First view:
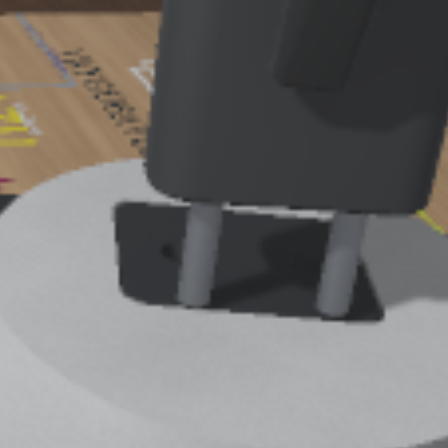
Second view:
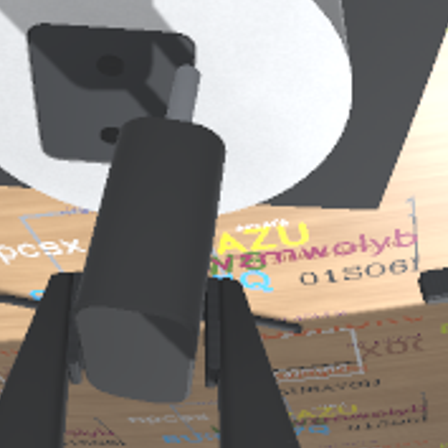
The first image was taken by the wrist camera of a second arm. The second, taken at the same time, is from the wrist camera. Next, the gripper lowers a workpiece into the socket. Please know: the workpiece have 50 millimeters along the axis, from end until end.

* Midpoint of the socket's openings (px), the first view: (243, 258)
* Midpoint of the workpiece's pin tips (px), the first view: (262, 307)
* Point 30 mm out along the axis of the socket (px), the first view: (287, 61)
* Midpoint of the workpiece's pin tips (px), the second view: (186, 107)
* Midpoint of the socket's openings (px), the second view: (111, 102)
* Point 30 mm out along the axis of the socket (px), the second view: (91, 240)
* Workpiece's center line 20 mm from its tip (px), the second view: (168, 197)
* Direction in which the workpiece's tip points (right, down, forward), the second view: [0.11, -0.72, 0.69]
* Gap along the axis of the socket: 0.0006 m
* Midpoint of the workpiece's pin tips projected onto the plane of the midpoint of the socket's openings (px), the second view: (186, 105)
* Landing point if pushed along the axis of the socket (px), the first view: (261, 310)
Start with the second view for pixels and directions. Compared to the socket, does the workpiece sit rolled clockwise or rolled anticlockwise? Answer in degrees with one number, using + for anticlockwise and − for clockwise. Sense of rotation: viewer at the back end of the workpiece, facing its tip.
0
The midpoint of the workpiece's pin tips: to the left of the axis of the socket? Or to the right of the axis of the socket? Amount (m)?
0.0138 m right
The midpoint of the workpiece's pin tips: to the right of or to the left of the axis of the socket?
Right
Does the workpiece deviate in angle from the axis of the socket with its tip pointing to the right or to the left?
Right
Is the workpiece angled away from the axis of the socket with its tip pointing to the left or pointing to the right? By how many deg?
6° right
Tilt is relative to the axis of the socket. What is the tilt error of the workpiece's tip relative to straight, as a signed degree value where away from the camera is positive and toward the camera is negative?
-2°
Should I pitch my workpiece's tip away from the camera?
Yes.
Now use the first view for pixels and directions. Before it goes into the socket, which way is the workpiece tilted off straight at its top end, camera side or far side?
Far side
